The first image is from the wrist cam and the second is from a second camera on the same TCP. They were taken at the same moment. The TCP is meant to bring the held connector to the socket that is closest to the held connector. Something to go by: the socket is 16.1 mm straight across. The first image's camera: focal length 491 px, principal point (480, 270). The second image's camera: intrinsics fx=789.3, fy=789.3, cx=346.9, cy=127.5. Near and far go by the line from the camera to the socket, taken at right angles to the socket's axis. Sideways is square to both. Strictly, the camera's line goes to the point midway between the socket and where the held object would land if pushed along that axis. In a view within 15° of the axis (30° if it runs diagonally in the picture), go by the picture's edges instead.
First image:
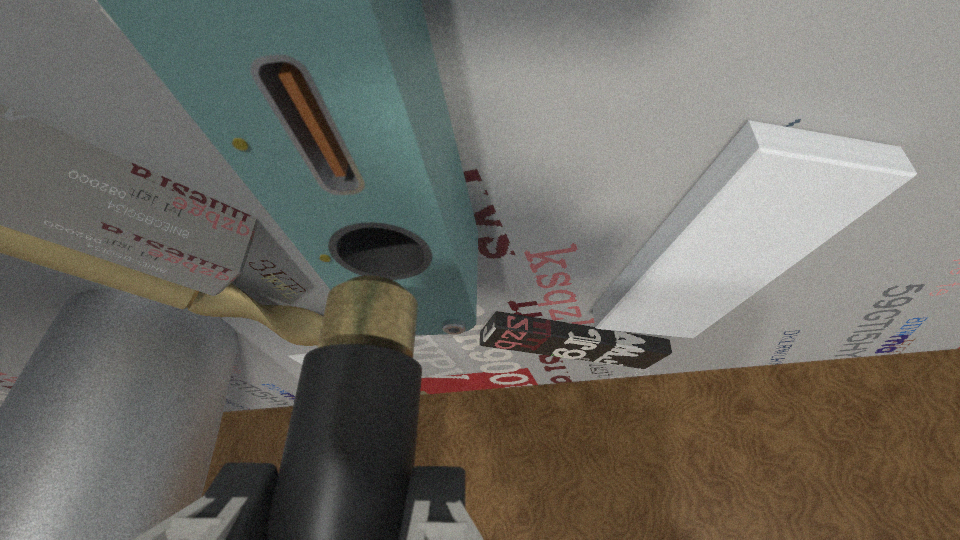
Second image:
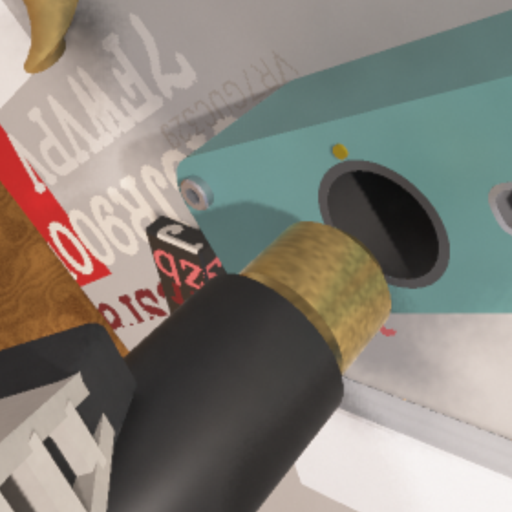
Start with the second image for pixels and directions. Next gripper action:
It's lined up and straight, so push it straight in.
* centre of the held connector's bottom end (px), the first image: (375, 291)
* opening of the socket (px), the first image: (381, 253)
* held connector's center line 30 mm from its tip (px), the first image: (348, 473)
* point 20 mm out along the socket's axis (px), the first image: (366, 355)
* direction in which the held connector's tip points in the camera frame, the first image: [0.02, -0.85, 0.53]
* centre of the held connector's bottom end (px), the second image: (344, 265)
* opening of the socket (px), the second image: (381, 226)
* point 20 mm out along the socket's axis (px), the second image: (281, 334)
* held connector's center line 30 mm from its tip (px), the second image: (158, 466)
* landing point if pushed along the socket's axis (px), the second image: (381, 225)
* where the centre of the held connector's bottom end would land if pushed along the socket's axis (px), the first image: (380, 253)
